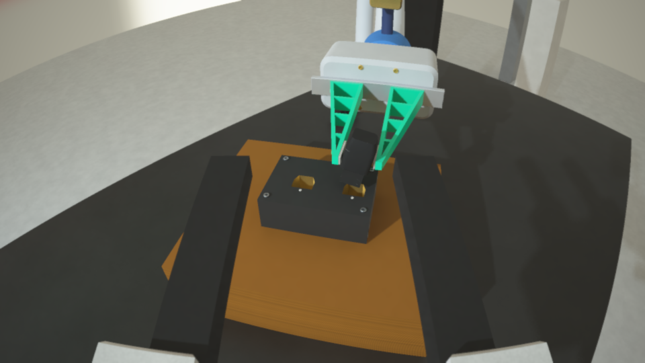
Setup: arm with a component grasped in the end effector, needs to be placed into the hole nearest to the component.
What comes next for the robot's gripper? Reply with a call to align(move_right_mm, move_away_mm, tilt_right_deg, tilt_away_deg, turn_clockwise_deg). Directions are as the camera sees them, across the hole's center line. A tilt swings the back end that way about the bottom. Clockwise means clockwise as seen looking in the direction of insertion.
align(3.1, -3.7, -11, 2, -1)

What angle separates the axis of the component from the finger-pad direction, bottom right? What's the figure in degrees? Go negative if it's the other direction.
-12.7
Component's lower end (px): (351, 179)
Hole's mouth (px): (354, 189)
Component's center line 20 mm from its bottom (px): (357, 158)
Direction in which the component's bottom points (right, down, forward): [-0.20, 0.74, 0.65]
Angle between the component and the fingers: 88.5°
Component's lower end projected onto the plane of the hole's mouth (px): (350, 185)
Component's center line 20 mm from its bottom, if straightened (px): (352, 157)
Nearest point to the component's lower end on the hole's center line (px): (354, 182)
